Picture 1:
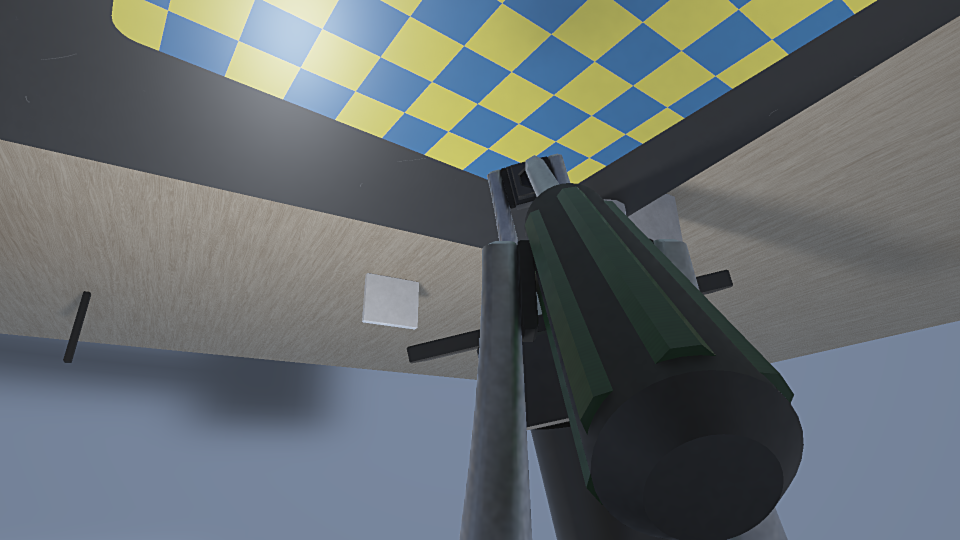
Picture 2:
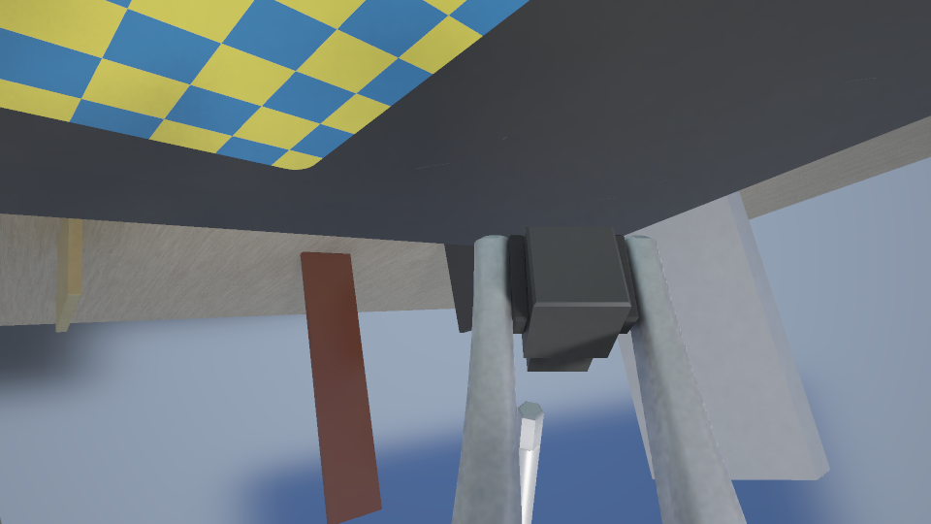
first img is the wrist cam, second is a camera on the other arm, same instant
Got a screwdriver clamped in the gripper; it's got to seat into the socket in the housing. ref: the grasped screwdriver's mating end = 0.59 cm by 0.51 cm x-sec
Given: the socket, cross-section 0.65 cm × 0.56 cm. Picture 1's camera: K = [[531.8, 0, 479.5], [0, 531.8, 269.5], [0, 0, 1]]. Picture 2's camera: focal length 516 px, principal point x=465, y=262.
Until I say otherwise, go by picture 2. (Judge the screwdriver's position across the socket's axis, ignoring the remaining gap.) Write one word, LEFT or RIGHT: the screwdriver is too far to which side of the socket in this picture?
LEFT
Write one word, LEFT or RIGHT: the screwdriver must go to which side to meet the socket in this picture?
RIGHT
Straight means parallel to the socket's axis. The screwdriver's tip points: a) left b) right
a
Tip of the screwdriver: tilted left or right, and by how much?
Left by 7°
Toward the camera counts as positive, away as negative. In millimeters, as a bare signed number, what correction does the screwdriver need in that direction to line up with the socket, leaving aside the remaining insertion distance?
-1.9
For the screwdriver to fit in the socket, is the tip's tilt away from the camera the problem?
Yes
